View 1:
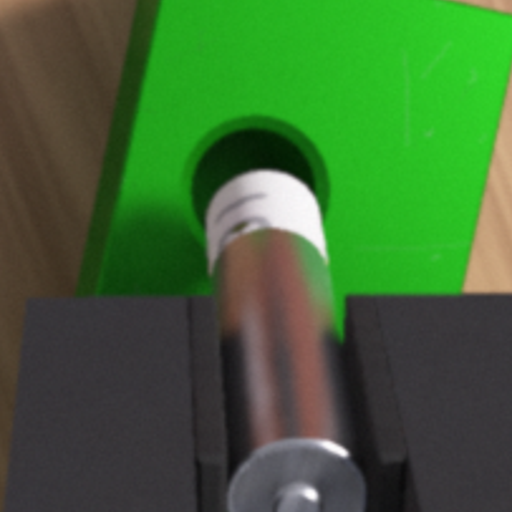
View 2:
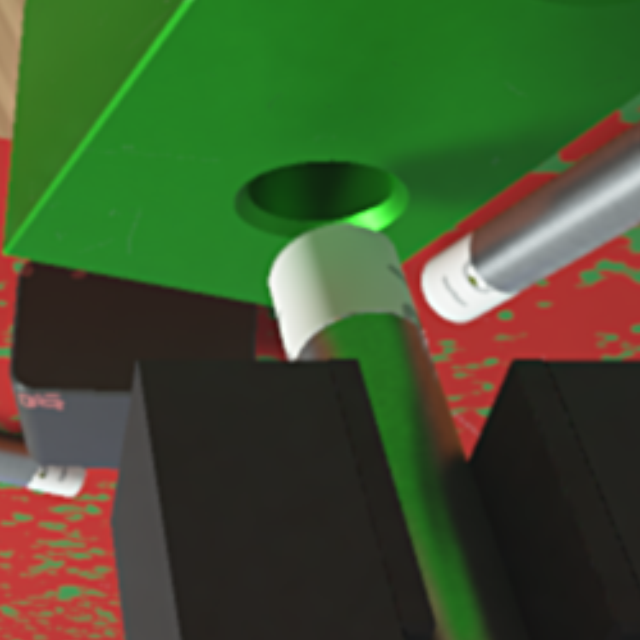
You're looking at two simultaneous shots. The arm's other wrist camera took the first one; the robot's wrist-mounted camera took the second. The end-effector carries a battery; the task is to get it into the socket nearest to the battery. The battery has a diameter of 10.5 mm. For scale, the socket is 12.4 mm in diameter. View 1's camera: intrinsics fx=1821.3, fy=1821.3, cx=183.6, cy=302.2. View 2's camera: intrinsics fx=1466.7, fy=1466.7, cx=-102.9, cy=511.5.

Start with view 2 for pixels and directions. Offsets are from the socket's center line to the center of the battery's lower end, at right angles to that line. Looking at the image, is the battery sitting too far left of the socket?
No
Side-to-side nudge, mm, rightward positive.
-1.2 mm
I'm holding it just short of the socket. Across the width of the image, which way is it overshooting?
To the right.
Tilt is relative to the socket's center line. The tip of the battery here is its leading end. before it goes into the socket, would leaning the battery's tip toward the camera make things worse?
no
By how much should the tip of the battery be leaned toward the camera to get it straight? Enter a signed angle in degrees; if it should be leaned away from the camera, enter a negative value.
24°
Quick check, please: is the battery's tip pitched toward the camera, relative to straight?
No
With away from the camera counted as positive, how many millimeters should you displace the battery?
2.4 mm
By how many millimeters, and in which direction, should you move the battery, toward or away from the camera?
2.4 mm away from the camera
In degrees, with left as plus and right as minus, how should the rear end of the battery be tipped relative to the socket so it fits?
+11°
